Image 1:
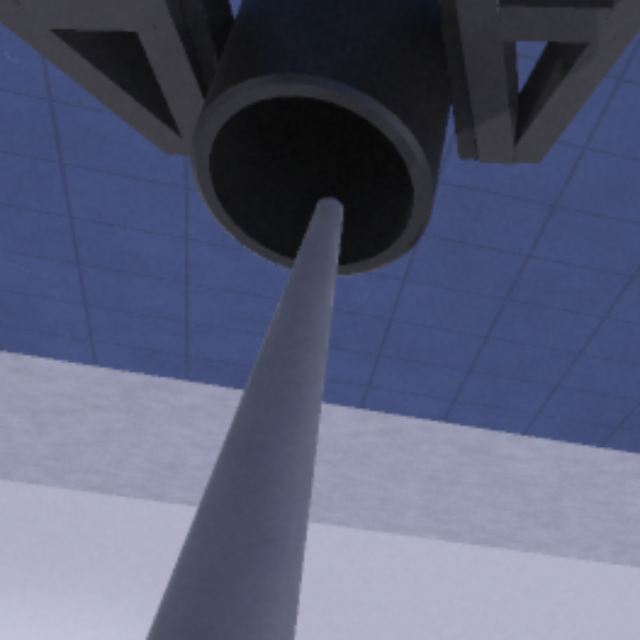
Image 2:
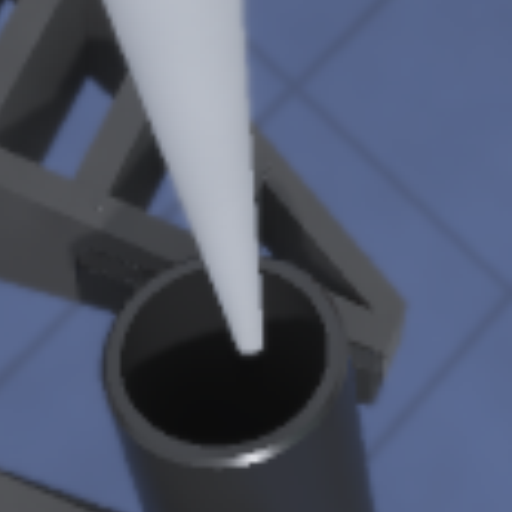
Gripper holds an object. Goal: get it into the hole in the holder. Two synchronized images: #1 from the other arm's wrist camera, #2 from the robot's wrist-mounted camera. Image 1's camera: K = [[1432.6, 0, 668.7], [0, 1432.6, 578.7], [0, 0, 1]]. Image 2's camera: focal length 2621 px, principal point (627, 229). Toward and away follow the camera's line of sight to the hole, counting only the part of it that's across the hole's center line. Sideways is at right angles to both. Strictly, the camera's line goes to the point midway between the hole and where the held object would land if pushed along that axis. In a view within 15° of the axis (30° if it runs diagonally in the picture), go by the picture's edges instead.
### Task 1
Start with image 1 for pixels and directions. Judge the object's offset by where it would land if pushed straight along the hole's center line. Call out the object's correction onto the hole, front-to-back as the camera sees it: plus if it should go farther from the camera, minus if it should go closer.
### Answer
-0.9 mm
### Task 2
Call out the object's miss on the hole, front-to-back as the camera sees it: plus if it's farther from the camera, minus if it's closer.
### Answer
+0.9 mm
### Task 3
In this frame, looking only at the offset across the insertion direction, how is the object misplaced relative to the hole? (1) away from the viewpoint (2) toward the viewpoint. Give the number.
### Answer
1
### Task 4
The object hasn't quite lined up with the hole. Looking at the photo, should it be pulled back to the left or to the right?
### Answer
It should be pulled back to the left.
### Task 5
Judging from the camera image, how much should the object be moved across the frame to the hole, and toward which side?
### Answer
1.4 mm toward the left
